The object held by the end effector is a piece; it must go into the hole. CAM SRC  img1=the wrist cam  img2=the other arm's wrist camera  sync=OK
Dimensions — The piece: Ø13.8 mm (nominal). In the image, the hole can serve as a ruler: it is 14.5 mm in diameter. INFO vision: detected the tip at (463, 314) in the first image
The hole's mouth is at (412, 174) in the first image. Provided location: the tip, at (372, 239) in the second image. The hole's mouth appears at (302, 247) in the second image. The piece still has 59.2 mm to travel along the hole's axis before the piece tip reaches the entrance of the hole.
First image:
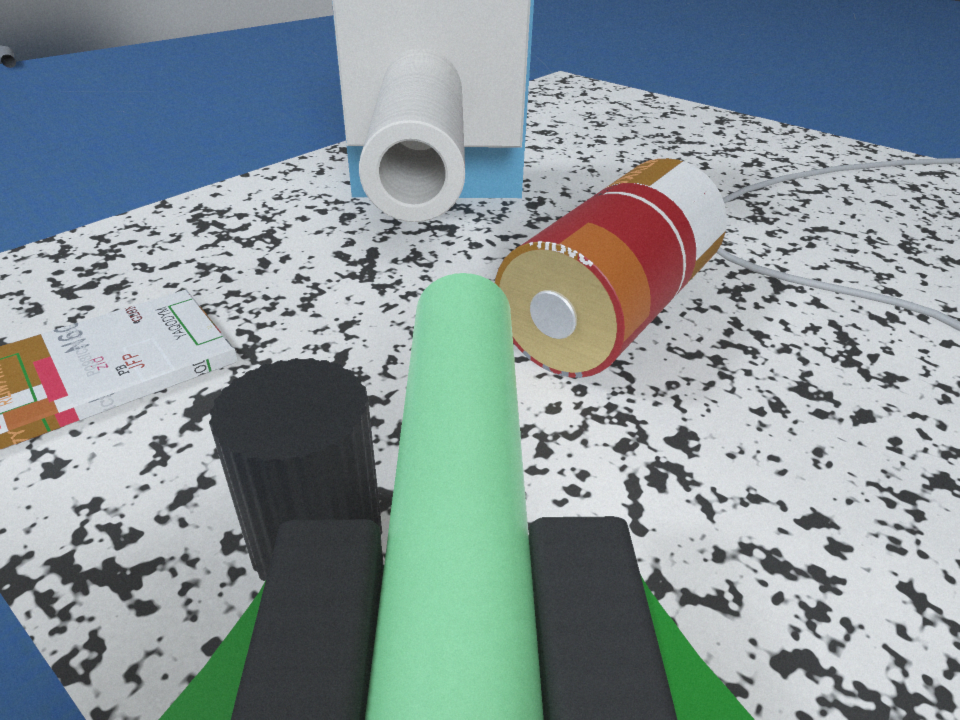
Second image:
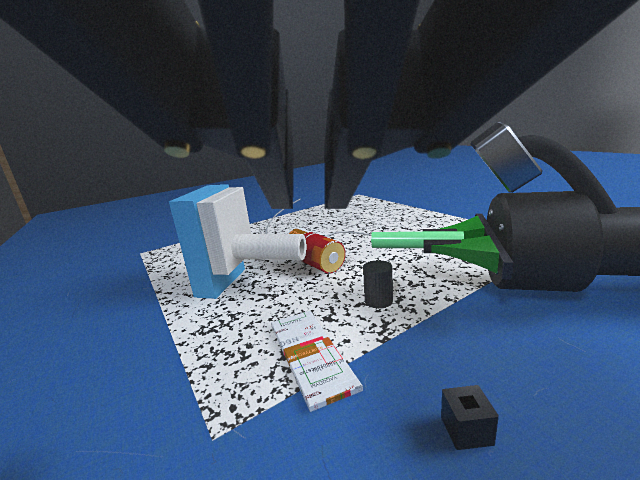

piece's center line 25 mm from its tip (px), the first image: (460, 431)
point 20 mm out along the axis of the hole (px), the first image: (407, 214)
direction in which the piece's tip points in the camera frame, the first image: [-0.01, -0.60, 0.80]
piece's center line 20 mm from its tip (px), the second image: (396, 240)
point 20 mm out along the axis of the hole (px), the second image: (324, 247)
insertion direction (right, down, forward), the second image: [-0.96, 0.00, 0.27]
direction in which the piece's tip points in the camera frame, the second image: [-0.95, 0.00, 0.30]
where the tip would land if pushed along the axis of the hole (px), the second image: (305, 239)
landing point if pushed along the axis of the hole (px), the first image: (460, 162)
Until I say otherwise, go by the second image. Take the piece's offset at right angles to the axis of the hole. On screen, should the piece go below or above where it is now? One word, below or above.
below
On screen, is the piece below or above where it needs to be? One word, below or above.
above
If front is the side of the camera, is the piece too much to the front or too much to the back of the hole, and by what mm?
Too much to the back, 8.5 mm.
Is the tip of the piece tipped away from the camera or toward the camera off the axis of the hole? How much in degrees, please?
1.5 degrees away
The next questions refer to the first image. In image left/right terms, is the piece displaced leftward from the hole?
No
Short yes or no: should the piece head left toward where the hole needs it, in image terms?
Yes
